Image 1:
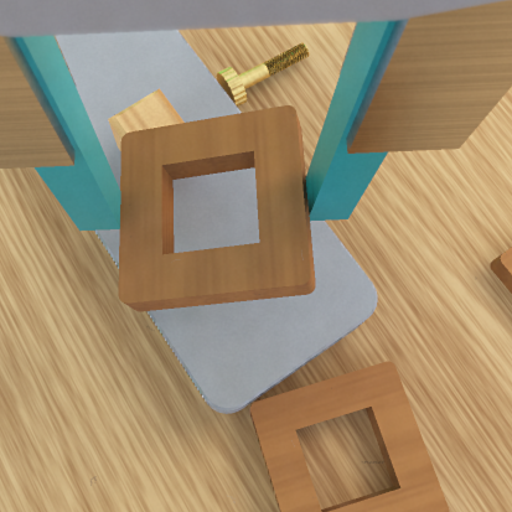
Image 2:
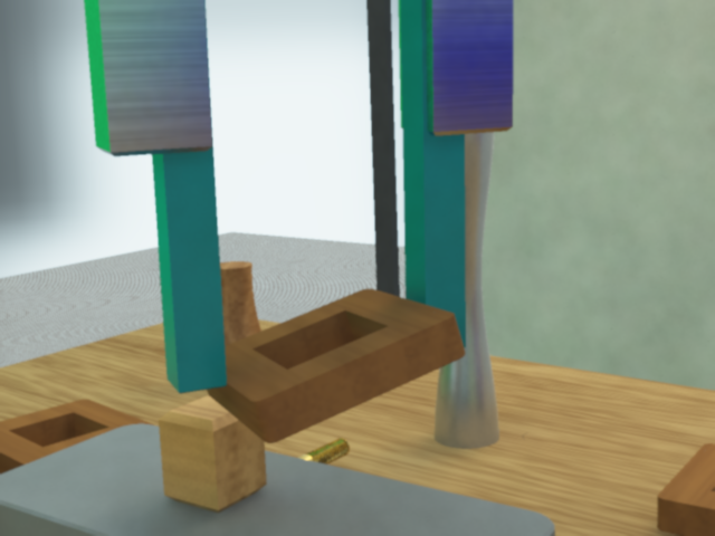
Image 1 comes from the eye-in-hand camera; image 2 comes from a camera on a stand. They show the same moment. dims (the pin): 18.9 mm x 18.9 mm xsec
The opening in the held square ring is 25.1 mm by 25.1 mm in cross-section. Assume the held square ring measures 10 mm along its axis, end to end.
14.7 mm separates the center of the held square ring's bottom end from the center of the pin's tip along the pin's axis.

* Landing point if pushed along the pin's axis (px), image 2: (333, 436)
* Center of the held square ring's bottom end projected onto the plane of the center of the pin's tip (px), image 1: (218, 232)
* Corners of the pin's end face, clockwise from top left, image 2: (168, 411), (208, 395), (251, 403), (212, 420)
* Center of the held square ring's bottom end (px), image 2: (330, 375)
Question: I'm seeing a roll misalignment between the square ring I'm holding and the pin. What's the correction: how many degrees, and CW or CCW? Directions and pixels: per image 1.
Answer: 31.7° CCW
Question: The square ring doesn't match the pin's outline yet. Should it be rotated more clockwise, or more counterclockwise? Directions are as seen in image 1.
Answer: It should be rotated more counterclockwise.
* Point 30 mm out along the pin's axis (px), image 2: (202, 293)
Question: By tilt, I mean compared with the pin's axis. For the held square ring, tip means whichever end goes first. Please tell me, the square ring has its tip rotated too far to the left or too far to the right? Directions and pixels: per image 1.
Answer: Too far to the right.
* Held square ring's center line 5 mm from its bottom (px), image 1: (213, 208)
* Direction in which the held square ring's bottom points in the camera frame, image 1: [0.27, 0.34, 0.90]
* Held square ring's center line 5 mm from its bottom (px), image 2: (324, 356)
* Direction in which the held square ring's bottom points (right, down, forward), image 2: [0.29, 0.93, 0.23]
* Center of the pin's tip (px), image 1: (149, 123)
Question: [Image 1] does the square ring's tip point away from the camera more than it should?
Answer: no
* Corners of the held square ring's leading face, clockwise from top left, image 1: (134, 149), (301, 121), (316, 294), (132, 312)
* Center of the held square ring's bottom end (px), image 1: (218, 215)
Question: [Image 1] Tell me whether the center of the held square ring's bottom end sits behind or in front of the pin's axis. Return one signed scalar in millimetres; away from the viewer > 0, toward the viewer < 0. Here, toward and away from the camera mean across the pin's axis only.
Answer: -37.7
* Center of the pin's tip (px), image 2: (210, 407)
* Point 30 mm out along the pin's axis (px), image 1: (137, 70)
